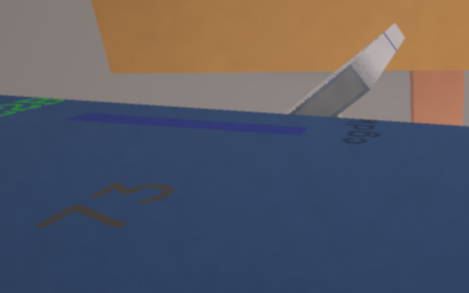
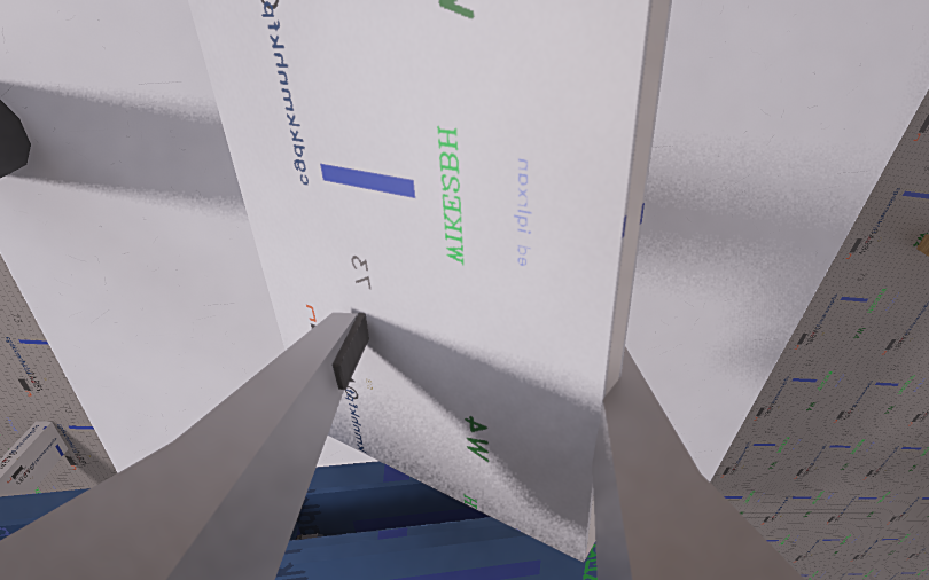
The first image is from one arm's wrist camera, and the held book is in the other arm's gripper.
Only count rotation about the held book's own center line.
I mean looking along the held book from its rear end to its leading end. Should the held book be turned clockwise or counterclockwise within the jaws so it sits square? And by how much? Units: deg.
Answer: counterclockwise, 28°
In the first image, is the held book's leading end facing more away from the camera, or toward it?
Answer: toward
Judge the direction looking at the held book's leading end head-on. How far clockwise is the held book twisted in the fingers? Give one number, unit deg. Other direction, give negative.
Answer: -28
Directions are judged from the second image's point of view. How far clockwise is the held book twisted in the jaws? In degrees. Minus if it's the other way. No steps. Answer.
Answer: 28
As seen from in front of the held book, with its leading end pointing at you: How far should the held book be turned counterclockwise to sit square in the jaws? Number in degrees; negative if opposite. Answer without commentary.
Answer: -28
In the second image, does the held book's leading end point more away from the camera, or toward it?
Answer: away
